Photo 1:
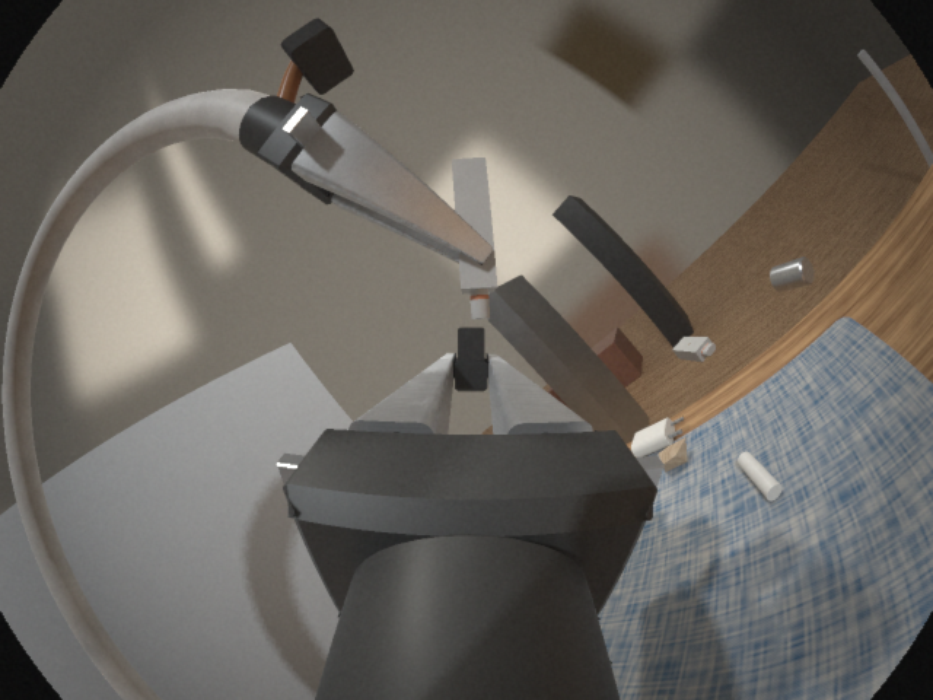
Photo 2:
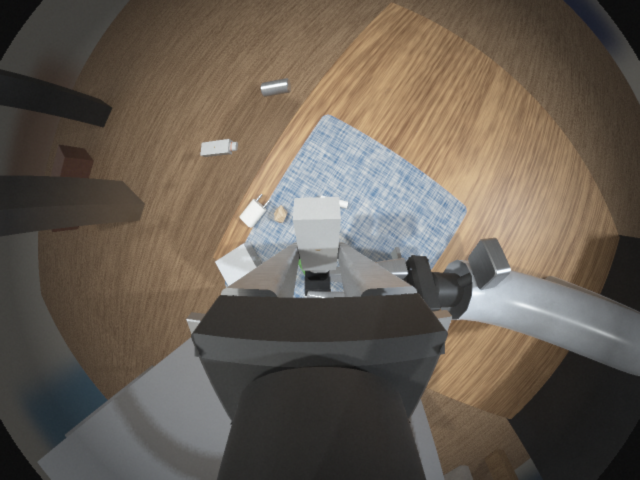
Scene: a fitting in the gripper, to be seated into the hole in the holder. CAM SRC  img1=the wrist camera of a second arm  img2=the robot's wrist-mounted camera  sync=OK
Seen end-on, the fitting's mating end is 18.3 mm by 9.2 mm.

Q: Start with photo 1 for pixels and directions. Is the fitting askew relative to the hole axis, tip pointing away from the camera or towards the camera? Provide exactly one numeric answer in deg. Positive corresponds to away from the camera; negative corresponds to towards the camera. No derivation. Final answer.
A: -1.0
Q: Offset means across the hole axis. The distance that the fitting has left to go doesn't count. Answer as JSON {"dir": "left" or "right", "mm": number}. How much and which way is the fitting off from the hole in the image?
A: {"dir": "right", "mm": 5}
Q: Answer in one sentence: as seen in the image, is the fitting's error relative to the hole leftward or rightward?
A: Its error is rightward.
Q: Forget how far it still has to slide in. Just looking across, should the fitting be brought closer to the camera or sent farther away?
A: farther away
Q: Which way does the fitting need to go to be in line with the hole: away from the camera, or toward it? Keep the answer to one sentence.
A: It needs to go away from the camera.
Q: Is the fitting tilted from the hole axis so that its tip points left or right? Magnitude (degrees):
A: 4.4° right
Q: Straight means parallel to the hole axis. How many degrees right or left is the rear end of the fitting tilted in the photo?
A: 4.4° left.
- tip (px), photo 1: (480, 318)
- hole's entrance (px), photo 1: (471, 327)
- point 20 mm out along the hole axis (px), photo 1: (471, 288)
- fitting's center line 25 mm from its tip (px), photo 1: (477, 270)
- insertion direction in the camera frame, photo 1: [0.00, 1.00, 0.10]
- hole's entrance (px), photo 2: (317, 275)
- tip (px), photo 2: (319, 268)
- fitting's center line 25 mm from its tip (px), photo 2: (318, 254)
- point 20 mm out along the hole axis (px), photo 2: (317, 263)
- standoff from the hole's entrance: 5 mm
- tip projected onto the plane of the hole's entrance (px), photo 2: (319, 270)
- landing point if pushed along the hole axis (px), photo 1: (480, 327)
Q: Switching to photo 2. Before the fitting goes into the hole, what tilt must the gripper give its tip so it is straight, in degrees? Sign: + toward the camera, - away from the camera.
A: +4.4°
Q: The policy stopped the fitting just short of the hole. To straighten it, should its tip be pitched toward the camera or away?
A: Its tip should be pitched toward the camera.
